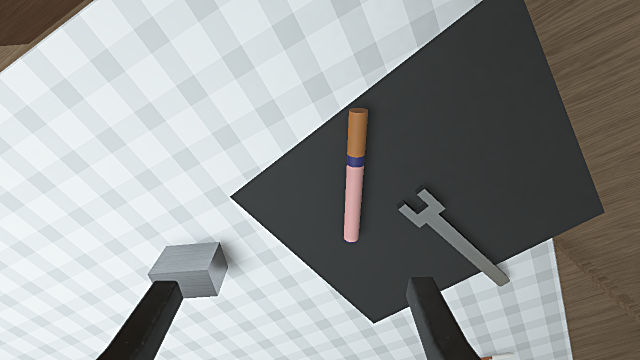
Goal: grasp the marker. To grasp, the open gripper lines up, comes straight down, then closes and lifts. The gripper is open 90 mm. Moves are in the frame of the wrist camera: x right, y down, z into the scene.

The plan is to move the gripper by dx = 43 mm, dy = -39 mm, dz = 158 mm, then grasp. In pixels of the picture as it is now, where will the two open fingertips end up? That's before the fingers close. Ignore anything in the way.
(307, 184) and (402, 183)

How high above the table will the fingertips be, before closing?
14 mm

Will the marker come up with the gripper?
No.

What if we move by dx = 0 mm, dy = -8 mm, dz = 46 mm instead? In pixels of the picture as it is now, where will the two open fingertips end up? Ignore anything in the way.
(220, 245) and (382, 242)

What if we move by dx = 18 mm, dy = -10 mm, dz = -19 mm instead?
(208, 281) and (479, 277)

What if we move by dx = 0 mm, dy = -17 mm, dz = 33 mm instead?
(212, 232) and (387, 230)

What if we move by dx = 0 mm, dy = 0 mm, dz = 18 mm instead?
(198, 275) and (394, 273)
